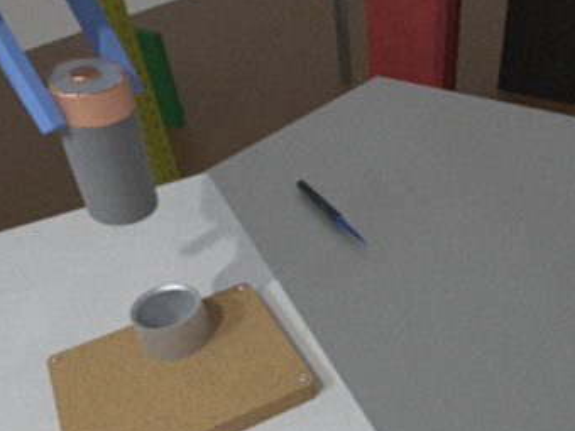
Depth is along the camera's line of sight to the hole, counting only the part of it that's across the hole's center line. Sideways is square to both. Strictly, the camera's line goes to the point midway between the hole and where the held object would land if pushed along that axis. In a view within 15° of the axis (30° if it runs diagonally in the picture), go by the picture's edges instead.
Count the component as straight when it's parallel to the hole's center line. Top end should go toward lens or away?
away
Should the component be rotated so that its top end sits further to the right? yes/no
no
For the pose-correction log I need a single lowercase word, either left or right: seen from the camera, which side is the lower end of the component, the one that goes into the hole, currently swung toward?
left
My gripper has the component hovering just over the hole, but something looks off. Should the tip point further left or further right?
Further right.
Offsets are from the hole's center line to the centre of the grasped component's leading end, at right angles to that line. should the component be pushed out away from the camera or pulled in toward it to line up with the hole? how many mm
pushed out away from the camera, 4.4 mm
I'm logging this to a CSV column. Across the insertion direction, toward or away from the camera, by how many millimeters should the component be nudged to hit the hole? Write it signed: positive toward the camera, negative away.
-4.4
